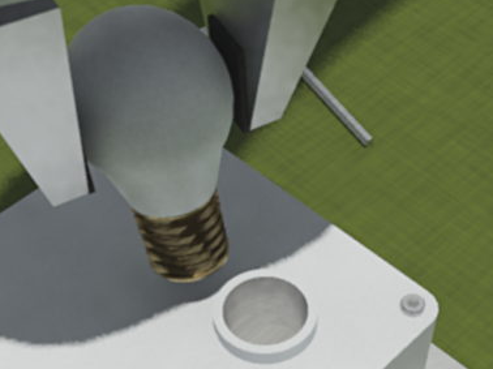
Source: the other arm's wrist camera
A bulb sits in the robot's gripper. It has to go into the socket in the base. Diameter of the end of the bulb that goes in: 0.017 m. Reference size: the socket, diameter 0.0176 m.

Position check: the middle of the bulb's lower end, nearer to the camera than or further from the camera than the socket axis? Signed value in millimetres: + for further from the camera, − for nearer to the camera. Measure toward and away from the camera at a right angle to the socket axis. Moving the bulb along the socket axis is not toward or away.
+13
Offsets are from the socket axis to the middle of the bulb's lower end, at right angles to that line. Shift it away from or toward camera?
Toward
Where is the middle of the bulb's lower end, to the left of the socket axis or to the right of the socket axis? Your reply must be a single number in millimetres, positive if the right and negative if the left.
-14
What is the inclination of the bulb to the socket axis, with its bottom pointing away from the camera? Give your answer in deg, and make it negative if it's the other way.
-8
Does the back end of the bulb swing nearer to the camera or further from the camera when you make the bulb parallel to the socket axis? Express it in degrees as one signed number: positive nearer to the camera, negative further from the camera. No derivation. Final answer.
+8
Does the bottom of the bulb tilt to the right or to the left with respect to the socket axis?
right
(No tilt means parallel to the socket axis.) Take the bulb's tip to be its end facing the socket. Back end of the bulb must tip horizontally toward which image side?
Right
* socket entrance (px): (265, 310)
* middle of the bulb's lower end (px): (190, 255)
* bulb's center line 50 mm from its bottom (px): (124, 18)
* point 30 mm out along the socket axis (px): (258, 204)
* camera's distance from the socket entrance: 17.8 cm
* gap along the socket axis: 4 mm
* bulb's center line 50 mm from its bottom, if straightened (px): (152, 40)
